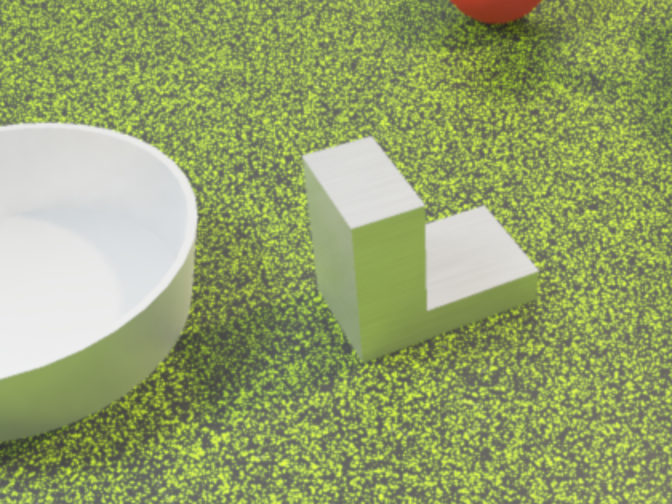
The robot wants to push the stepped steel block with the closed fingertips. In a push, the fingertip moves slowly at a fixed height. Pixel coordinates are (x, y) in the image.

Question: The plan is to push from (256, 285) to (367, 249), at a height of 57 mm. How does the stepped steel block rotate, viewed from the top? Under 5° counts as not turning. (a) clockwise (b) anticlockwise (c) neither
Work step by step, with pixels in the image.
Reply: In the image, it goes mostly right.
The center of mass is at (395, 256). Projected to the push's height, it's at (392, 204).
The push's line passes below the center of mass.
Pushing right, below the center of mass, turns it counterclockwise.
Answer: b
